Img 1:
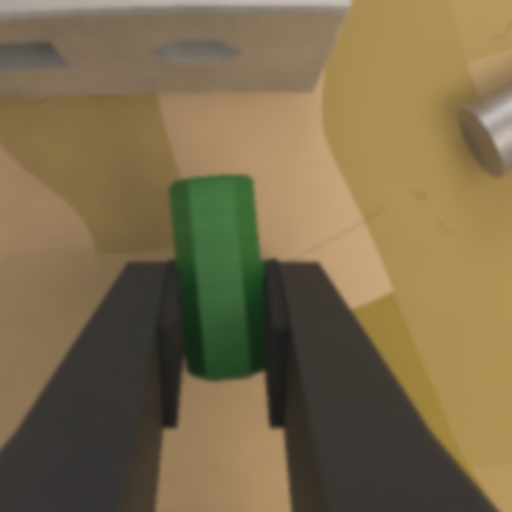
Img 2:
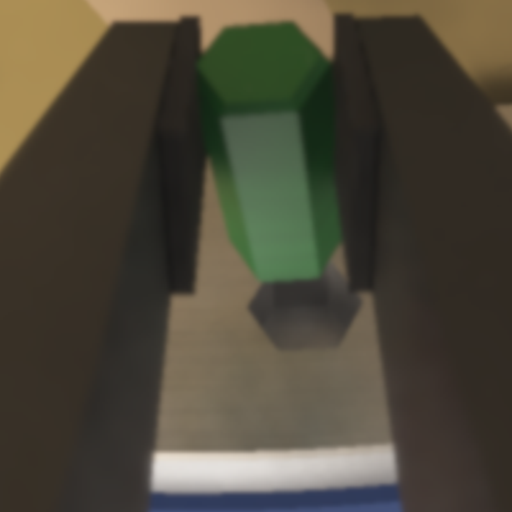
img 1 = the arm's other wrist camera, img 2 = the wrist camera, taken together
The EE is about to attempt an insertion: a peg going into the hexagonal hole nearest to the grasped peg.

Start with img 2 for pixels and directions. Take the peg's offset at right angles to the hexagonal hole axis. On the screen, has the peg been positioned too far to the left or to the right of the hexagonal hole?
It has been positioned too far to the left.
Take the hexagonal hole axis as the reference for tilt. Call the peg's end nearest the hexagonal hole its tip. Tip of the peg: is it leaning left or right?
Right.
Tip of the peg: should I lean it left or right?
Left.
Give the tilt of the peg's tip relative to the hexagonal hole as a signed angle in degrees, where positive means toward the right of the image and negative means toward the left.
+5°
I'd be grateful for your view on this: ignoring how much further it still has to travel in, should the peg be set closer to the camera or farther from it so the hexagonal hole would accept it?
farther
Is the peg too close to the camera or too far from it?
Too close
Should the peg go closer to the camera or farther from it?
Farther
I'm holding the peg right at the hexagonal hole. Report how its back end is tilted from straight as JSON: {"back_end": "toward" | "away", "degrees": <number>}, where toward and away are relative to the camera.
{"back_end": "away", "degrees": 2}
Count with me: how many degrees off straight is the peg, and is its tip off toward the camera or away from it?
2 degrees, toward the camera.
